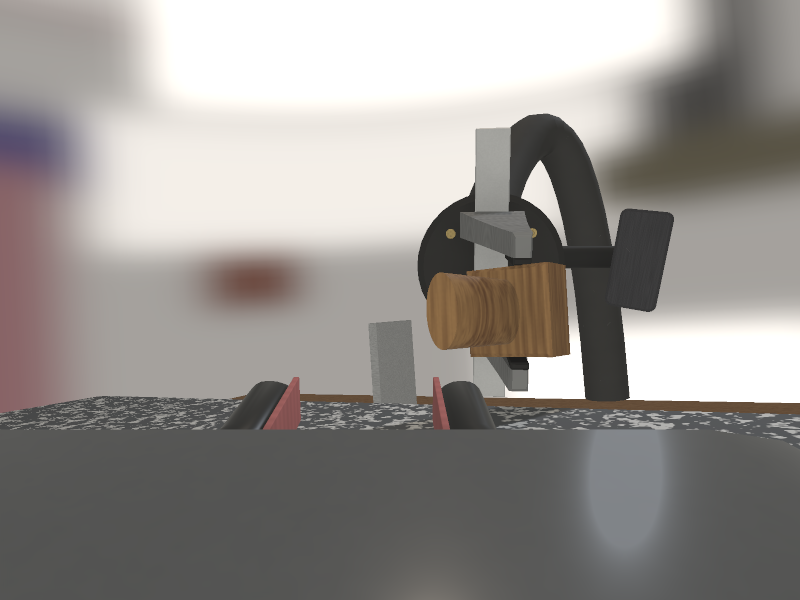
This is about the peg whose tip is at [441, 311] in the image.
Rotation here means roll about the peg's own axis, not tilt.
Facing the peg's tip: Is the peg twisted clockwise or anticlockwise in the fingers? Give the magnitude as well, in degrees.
9° anticlockwise
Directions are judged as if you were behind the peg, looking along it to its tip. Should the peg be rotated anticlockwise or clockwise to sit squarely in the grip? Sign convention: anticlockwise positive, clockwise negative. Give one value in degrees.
9
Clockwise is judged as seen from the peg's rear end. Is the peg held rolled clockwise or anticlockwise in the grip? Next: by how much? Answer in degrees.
9° clockwise
